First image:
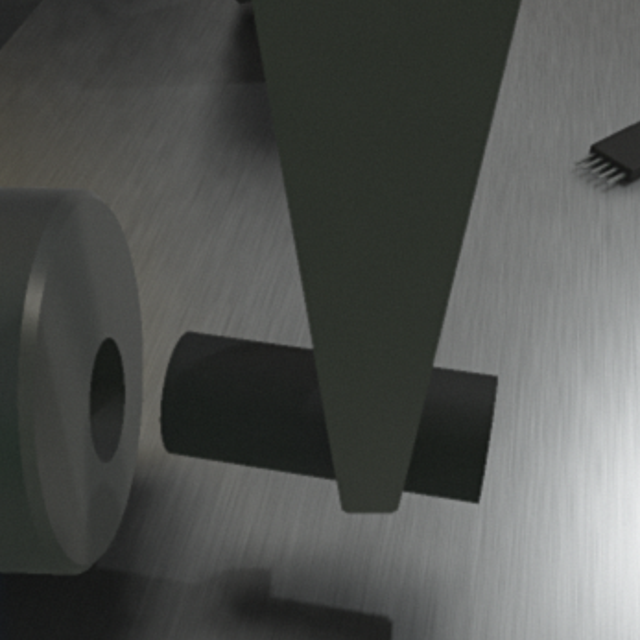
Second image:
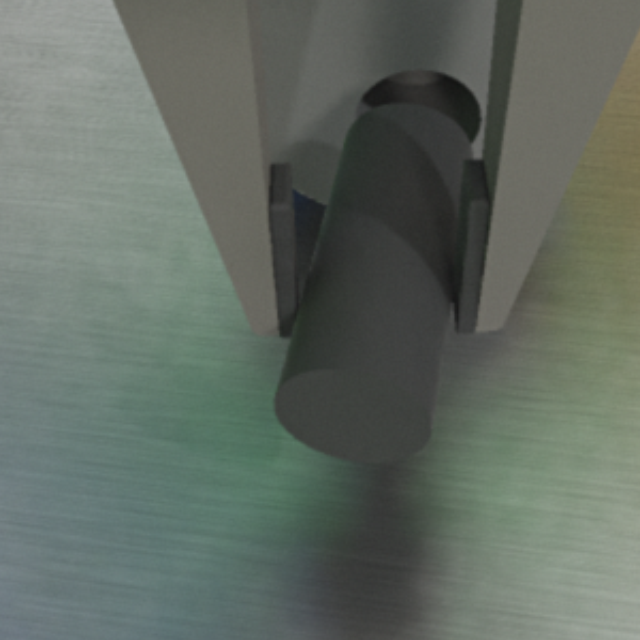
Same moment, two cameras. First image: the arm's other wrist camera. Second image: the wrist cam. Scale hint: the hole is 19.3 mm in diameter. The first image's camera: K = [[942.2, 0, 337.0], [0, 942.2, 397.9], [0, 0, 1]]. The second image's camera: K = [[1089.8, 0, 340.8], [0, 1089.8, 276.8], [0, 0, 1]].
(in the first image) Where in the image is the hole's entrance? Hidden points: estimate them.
(108, 400)

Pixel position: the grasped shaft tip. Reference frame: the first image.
(181, 392)

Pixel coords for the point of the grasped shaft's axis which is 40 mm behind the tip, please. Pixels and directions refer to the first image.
(449, 433)

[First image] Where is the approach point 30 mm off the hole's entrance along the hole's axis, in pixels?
(303, 405)

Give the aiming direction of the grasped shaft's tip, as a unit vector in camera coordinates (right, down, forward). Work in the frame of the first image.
[-0.98, -0.15, 0.13]

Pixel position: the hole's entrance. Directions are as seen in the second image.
(417, 121)

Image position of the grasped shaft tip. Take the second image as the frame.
(408, 154)

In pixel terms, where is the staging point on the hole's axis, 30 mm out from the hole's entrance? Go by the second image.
(421, 266)

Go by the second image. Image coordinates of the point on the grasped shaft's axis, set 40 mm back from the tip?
(360, 379)

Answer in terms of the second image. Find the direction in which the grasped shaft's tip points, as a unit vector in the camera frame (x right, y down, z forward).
[0.18, -0.74, 0.65]

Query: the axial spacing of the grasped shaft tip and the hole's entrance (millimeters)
12 mm

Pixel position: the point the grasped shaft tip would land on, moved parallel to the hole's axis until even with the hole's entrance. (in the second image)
(407, 99)

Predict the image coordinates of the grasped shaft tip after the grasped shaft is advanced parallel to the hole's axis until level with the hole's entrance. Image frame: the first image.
(100, 390)

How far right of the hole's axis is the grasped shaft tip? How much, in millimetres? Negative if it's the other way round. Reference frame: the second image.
-2

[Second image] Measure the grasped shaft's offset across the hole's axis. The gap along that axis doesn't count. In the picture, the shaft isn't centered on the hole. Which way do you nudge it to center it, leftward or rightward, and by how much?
Rightward, 2 mm

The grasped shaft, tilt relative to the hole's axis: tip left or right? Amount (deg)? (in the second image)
right, 8.8°

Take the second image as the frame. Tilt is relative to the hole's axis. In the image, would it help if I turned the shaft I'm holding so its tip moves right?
No

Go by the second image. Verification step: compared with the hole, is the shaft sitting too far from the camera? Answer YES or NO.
NO

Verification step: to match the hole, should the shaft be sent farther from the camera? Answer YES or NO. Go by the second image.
YES

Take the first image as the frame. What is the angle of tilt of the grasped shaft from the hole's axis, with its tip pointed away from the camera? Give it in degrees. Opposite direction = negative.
5.4

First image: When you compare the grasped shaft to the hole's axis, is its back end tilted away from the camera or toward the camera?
toward
